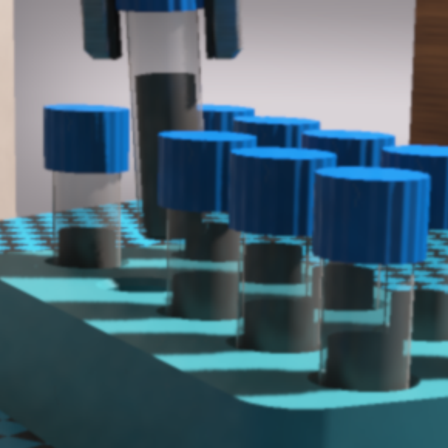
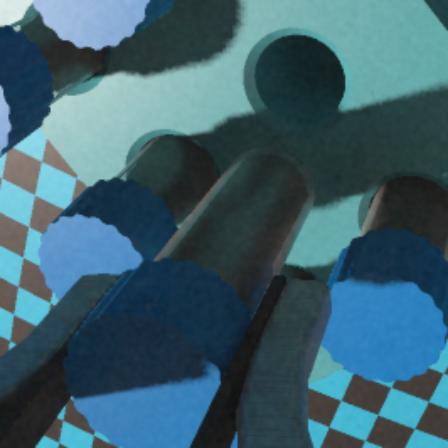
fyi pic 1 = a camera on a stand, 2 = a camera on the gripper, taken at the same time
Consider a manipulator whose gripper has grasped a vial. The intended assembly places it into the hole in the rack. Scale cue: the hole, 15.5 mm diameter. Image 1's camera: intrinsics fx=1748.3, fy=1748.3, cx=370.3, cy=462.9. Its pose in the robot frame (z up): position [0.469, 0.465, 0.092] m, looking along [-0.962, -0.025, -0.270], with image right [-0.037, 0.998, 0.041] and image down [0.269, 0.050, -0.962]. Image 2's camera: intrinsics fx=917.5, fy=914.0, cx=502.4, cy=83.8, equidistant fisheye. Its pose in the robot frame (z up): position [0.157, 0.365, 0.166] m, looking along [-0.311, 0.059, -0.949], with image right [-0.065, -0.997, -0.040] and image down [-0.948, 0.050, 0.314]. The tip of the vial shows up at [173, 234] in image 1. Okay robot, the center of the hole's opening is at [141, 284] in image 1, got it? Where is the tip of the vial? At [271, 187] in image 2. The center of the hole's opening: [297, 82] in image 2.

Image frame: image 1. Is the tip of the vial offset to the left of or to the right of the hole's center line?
right
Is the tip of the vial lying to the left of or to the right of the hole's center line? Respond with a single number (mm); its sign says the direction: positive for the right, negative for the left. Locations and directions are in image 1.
6
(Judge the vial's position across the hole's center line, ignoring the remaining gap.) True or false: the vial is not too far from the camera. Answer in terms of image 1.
False
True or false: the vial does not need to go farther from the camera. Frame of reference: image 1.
True
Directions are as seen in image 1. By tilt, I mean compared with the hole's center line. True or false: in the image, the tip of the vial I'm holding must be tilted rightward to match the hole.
False
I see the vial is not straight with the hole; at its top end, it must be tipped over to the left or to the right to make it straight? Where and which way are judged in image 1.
It must be tipped to the right.
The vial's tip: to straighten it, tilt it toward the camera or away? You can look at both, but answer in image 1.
Toward, by 3°.
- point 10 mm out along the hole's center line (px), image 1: [142, 236]
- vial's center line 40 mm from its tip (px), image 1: [163, 41]
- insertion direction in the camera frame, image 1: [-0.04, 0.96, 0.27]
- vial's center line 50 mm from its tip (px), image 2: [172, 343]
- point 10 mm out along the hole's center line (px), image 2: [281, 103]
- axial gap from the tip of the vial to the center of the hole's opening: 9 mm
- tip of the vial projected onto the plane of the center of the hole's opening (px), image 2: [285, 166]
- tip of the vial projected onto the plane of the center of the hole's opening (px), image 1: [172, 274]
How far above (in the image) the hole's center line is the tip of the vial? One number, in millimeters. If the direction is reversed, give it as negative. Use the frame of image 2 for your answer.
-15
